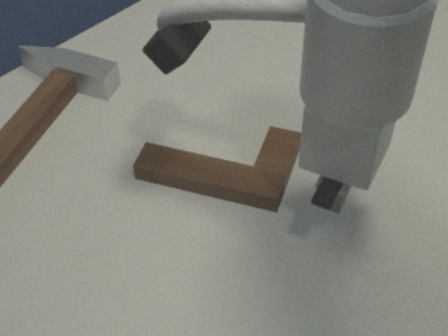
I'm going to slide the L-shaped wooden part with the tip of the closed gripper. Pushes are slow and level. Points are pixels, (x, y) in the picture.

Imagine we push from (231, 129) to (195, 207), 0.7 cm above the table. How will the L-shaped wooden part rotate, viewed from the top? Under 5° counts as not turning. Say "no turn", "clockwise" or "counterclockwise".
counterclockwise

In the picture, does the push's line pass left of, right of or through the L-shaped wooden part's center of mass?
Left of it

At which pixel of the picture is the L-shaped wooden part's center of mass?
(229, 170)
